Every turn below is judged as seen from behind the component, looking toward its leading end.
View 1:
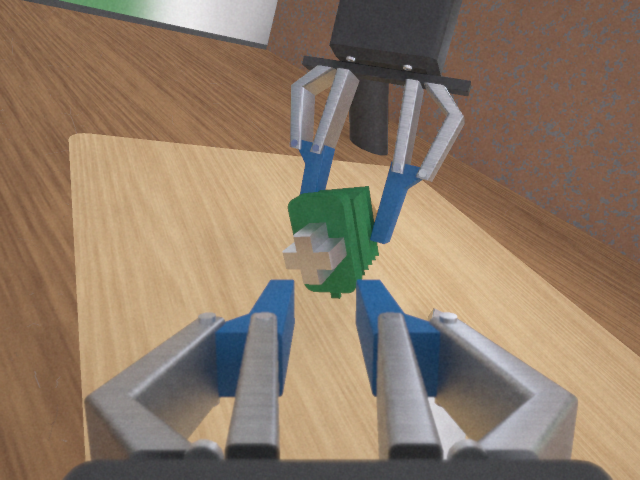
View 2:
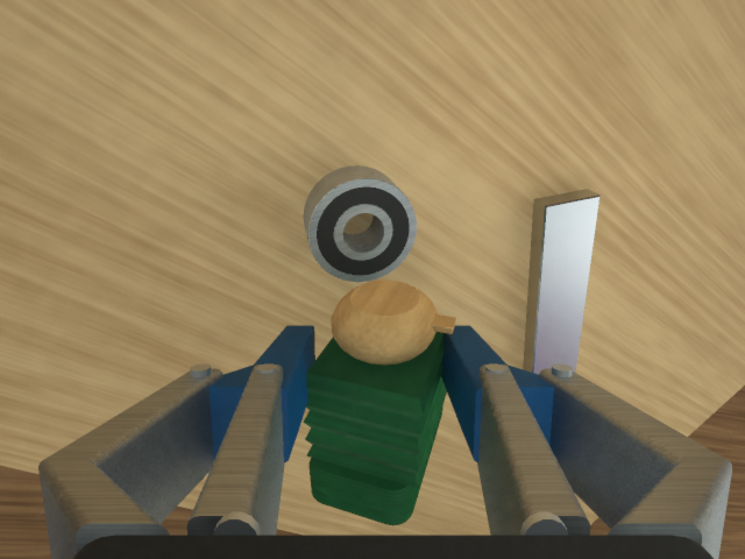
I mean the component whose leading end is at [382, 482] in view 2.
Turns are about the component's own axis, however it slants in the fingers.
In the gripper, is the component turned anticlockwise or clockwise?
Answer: clockwise
